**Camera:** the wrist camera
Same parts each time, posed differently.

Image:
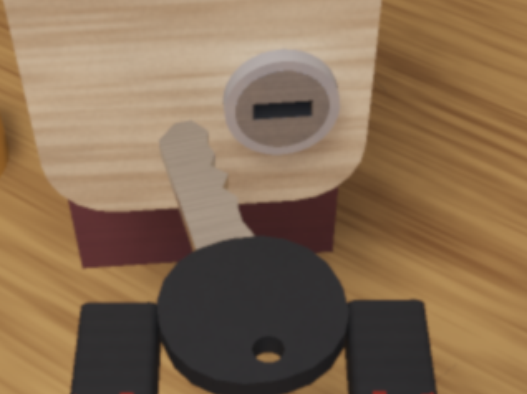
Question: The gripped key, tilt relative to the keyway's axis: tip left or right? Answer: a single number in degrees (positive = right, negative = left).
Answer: -11.1
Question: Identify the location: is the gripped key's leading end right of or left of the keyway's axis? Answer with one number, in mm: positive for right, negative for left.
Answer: -15
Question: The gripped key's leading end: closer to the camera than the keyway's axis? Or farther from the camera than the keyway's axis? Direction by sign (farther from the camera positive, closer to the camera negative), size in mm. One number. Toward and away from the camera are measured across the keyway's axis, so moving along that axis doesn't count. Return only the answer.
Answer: -3
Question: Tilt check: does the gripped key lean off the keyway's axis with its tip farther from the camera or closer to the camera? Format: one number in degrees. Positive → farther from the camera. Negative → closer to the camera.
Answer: -1.0
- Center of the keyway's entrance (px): [282, 110]
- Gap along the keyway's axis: 6 mm

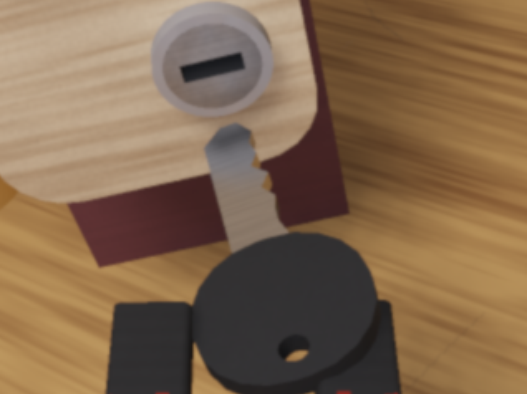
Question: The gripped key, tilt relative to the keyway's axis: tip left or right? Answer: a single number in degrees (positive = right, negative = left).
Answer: -6.5
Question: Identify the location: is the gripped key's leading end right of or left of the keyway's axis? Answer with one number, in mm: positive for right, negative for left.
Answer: 2
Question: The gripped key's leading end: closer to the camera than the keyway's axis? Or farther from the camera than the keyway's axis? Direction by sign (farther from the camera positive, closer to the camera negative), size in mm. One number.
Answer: 8
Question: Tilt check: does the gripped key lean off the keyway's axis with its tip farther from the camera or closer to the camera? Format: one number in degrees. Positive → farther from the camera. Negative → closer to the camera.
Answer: 0.7
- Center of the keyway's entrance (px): [212, 67]
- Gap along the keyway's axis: 5 mm

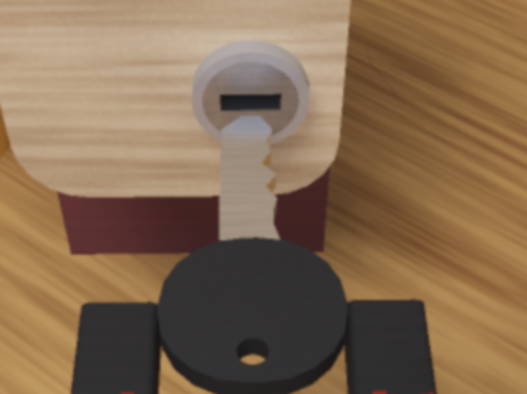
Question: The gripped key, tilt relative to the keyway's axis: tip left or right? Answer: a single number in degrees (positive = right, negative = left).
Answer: 0.0
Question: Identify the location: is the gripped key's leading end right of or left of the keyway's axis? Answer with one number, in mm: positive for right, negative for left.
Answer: 0
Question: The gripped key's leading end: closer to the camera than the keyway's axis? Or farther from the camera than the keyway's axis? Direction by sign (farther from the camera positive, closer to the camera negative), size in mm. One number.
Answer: 0
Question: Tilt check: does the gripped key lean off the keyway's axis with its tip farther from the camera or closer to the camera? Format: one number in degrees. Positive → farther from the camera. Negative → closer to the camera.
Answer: 0.0
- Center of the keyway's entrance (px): [250, 102]
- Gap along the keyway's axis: 5 mm

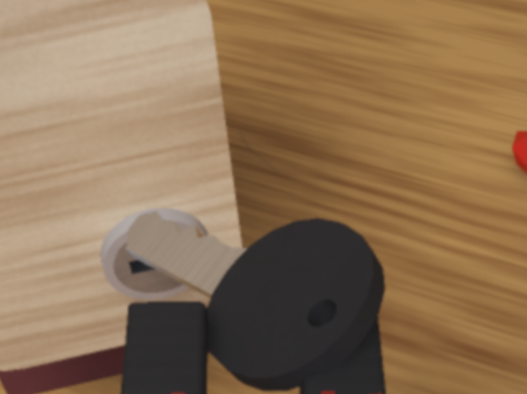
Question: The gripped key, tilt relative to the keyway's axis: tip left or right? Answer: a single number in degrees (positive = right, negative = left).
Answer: -27.0
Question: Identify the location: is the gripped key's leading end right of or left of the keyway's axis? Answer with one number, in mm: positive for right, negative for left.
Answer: -2
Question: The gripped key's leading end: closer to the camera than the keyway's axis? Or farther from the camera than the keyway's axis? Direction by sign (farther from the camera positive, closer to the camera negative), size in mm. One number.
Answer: -10
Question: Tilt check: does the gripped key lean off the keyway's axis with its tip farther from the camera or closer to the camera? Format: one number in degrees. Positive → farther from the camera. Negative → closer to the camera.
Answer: 19.8
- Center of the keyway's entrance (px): [158, 261]
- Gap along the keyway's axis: 1 mm

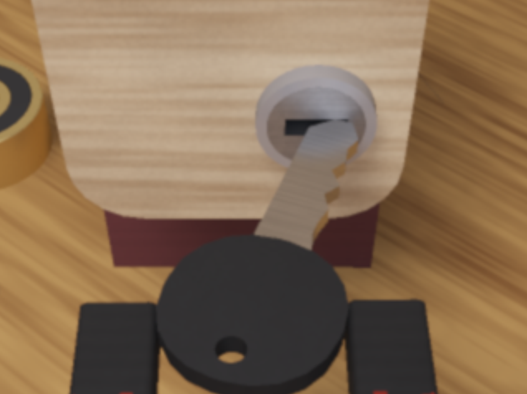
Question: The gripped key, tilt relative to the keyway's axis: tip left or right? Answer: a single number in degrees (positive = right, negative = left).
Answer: 20.6
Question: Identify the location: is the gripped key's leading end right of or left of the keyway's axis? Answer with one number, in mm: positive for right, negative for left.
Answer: 4
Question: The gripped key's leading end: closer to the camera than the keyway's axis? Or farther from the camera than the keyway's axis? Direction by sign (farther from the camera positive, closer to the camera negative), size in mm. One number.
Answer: 0
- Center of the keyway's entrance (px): [316, 127]
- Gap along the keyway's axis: 1 mm

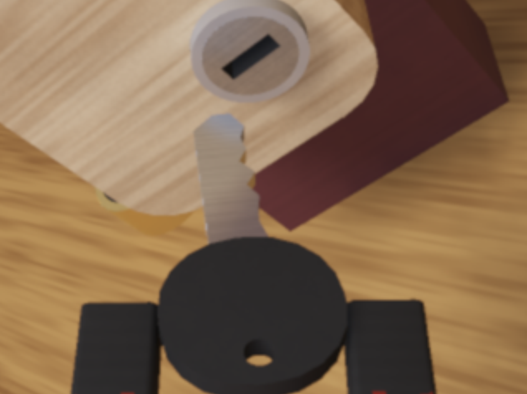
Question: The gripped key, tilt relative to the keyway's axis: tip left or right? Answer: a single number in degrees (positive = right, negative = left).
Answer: -2.7
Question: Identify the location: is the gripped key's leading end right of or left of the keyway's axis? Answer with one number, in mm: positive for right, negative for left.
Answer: -5
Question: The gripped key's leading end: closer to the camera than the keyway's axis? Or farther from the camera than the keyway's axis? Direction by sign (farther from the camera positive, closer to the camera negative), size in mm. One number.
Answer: 4
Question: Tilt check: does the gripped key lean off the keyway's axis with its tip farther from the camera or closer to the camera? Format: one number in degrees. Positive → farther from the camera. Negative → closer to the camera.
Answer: 2.2
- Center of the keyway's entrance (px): [250, 57]
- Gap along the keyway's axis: 9 mm

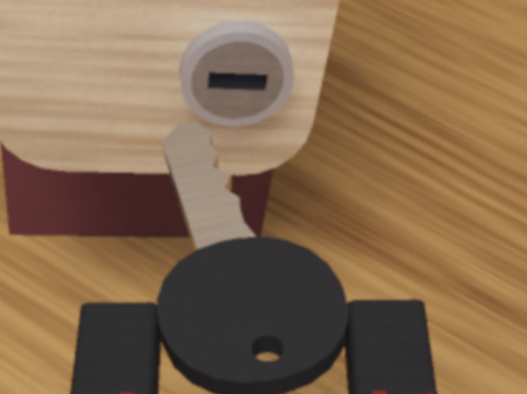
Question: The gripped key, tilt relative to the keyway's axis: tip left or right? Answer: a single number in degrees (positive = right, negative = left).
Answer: -9.5
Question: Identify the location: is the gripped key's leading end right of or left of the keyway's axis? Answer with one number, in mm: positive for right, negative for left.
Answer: -9
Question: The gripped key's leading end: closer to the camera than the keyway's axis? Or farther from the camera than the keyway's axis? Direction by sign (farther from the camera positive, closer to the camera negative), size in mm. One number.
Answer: -2
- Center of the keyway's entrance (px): [237, 81]
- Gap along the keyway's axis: 12 mm

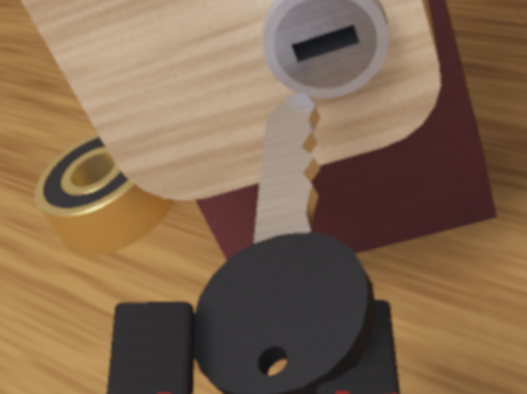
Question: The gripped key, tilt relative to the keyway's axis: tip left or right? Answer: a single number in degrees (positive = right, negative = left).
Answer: 3.9
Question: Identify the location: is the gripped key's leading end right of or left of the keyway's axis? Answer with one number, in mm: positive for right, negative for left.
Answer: -4
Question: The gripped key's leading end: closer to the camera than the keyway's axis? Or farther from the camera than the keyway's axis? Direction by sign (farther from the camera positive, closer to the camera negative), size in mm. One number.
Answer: 6
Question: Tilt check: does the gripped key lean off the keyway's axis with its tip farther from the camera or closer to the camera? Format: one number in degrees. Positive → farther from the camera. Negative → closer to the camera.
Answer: -12.7
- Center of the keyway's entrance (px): [325, 43]
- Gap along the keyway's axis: 4 mm
